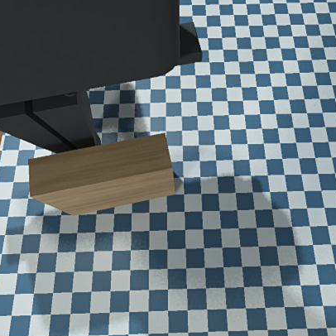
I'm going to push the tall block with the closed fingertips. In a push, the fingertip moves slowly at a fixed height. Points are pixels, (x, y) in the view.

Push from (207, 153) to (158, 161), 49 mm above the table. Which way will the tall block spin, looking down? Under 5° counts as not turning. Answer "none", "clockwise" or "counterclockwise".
none

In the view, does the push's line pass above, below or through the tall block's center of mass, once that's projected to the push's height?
Through it

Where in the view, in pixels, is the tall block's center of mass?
(113, 179)

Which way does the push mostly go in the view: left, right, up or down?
left
